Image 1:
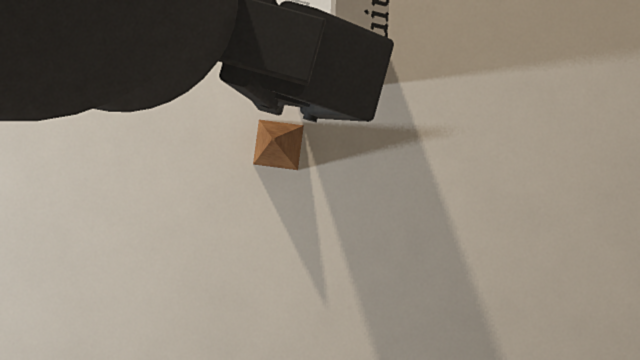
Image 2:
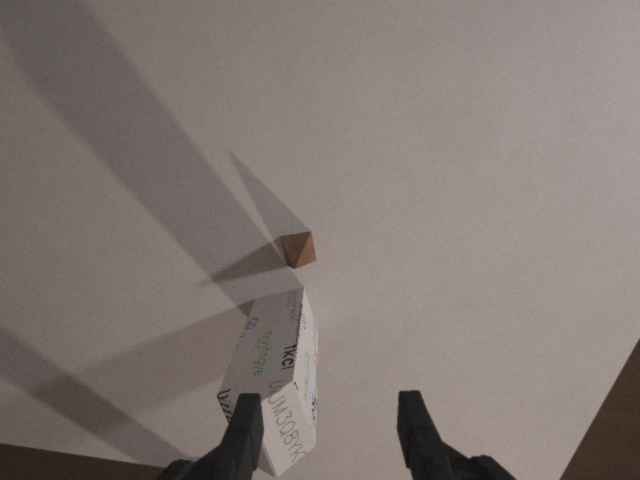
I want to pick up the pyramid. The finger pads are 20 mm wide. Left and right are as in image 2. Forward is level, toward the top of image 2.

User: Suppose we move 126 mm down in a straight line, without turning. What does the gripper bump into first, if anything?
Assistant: Nothing
